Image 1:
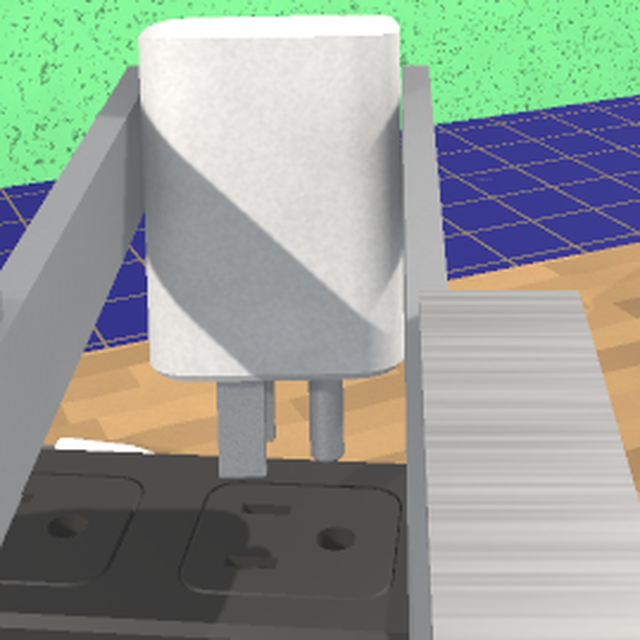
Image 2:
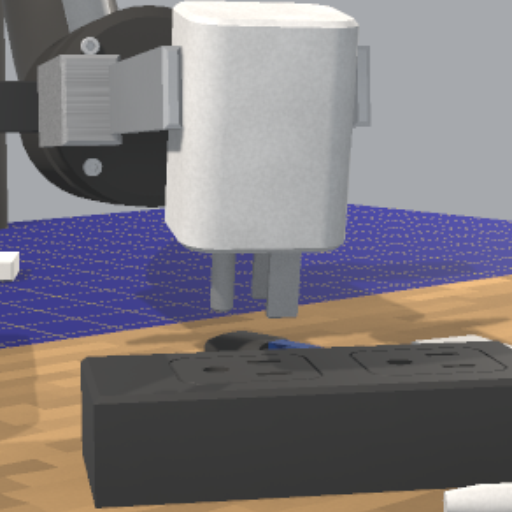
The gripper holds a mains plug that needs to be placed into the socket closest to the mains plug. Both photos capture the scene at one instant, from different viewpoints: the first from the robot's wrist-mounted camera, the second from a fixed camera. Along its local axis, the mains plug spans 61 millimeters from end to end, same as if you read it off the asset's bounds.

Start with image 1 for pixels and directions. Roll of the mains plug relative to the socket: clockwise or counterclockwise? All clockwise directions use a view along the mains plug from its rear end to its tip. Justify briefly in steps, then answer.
Across its tip, its midline runs from (226, 458) to (344, 456)
Matched to the socket, that would run from (227, 457) to (343, 458)
So it's rolled about 4° counterclockwise
Final answer: Counterclockwise

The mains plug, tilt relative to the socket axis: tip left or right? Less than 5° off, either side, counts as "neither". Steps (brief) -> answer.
Tip at (285, 457)
50 mm back along its center line: (275, 101)
If it were straight, that would be at (279, 113)
The difference has a component of 3.5 px left
At about 7.55 px/mm, that's 3.5 / 7.55 = 0.5 mm
Its rear end leans asin(0.5 / 50) = 1° that way, so its tip points right
Final answer: neither

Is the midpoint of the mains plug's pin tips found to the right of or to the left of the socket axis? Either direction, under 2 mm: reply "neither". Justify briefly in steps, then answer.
Tip at (285, 457), socket at (294, 536)
Gap along the axis ≈ 12.4 mm
Pushed straight in, it lands at (286, 536)
Its miss has a component of 7.8 px left
Scale that way ≈ 7.08 px/mm
Offset = 7.8 / 7.08 = 1.1 mm
Final answer: neither

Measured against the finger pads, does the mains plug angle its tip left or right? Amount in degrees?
1° right

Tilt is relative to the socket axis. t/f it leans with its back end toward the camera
false

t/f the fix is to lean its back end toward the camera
true
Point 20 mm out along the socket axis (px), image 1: (292, 408)
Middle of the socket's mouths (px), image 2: (244, 368)
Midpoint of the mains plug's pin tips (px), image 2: (249, 308)
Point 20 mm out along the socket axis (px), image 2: (243, 271)
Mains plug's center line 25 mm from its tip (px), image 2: (255, 189)
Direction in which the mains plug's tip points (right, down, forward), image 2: [-0.06, 0.97, 0.24]
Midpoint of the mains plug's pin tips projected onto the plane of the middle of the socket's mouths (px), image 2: (249, 368)

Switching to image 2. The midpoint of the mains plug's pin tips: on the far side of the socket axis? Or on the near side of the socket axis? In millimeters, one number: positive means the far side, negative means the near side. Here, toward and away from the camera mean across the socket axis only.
+0.2
